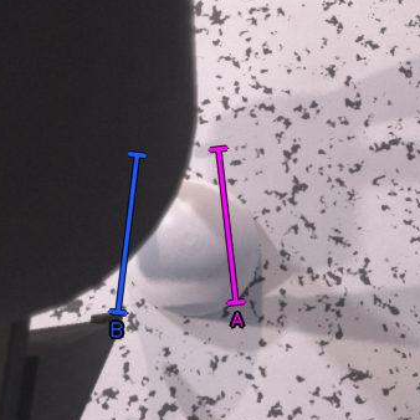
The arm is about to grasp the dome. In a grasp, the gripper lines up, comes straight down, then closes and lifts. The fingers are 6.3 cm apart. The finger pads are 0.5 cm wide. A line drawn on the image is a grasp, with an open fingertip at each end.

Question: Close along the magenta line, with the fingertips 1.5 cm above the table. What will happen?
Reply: It slips out of the fingers as they lift.
